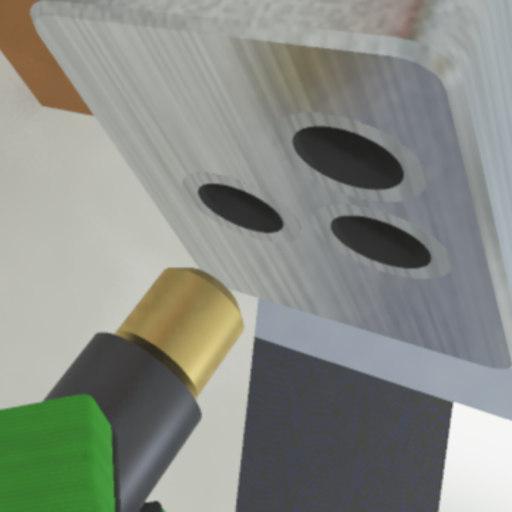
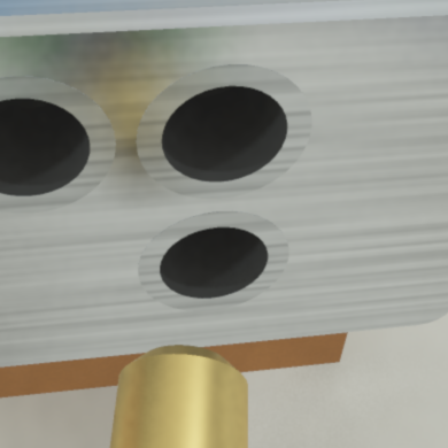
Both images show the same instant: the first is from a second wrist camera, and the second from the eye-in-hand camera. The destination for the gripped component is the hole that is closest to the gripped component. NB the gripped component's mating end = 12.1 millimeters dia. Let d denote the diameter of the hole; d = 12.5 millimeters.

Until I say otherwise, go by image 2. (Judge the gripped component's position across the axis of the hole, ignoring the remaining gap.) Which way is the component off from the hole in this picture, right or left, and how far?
Left, 5 mm

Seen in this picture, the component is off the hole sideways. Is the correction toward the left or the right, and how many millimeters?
Toward the right, 5 mm

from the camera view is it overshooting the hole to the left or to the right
to the left

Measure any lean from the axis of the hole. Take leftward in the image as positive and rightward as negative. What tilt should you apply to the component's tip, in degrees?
12°

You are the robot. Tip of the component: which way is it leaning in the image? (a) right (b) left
a

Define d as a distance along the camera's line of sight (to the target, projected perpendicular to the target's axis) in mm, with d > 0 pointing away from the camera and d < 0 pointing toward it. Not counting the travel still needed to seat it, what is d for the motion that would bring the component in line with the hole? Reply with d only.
4

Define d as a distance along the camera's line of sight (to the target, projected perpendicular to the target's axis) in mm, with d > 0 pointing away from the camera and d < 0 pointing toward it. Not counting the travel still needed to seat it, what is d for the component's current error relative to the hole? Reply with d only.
-4

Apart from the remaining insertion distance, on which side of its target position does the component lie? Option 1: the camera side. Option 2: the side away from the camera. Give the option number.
1

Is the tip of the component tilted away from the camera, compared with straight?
No

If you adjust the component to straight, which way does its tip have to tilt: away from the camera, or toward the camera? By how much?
Away from the camera, 5 degrees
